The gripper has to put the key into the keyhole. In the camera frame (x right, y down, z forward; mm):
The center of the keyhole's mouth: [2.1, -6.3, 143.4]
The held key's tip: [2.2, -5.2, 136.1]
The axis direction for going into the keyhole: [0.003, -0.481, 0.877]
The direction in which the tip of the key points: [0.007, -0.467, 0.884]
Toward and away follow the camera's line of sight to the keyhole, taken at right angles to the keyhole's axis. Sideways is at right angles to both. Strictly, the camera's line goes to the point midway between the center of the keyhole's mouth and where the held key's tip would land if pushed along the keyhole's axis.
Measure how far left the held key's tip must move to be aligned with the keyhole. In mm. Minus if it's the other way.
+0.2
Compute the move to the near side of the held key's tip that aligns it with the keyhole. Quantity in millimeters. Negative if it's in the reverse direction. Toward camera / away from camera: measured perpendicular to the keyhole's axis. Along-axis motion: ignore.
-2.5
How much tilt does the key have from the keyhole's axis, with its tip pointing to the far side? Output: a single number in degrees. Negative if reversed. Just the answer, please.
+1
